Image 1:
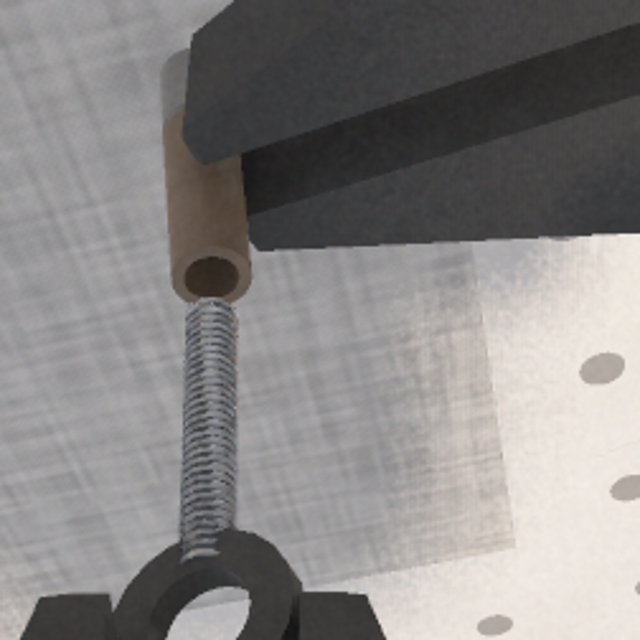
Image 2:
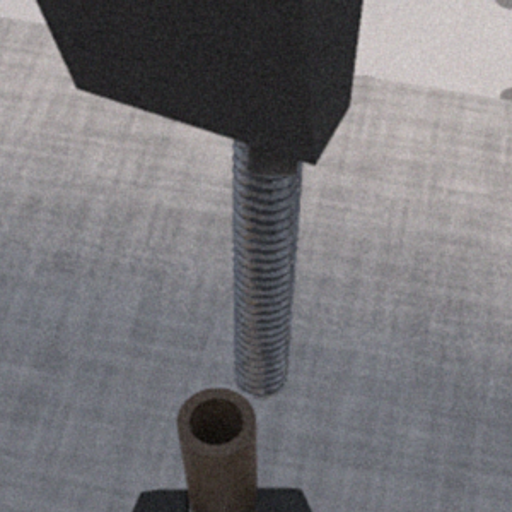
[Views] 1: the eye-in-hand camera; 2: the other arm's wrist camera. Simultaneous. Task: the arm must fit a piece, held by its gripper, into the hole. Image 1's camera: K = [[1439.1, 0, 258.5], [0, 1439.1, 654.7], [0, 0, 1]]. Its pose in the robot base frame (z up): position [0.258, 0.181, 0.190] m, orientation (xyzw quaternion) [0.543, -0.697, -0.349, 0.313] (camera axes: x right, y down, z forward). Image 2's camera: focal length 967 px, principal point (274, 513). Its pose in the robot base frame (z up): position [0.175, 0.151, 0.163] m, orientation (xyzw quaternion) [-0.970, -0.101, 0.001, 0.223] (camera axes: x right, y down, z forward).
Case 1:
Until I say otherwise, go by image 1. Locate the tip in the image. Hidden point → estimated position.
(212, 315)

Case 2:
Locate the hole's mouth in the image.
(211, 278)

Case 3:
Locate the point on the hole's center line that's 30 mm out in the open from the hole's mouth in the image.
(230, 517)

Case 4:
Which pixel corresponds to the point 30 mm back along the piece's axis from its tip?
(207, 579)

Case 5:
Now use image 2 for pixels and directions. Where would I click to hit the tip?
(261, 379)

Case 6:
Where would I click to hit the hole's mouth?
(216, 421)

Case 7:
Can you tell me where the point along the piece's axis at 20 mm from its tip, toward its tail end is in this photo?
(266, 213)

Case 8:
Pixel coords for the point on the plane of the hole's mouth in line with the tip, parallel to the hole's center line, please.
(261, 435)

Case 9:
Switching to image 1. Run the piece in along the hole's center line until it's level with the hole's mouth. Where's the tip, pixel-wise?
(206, 240)

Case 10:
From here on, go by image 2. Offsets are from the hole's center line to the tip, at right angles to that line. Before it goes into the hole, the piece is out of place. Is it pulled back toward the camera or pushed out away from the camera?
Pulled back

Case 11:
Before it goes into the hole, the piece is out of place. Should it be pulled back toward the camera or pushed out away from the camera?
Pushed out

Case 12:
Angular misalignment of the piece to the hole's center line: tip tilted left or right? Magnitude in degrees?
left, 2°

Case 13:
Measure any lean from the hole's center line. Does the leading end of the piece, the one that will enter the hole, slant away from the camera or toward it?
toward

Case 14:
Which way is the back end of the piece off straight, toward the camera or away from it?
Away from the camera, by 3°.

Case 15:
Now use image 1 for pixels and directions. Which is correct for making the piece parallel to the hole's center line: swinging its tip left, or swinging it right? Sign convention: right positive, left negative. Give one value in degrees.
-4
